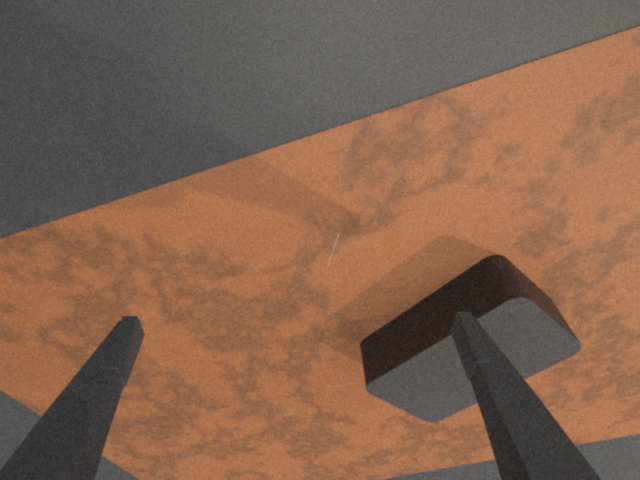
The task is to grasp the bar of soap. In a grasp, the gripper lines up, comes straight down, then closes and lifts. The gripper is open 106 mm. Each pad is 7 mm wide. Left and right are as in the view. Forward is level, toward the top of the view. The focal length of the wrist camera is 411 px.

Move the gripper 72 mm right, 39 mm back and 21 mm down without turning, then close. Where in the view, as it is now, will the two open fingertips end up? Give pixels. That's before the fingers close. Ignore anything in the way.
(345, 338) and (578, 335)

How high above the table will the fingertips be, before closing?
14 mm

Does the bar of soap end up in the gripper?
Yes.

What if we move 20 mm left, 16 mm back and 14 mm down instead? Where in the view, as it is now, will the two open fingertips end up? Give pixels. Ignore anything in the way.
(111, 323) and (384, 320)
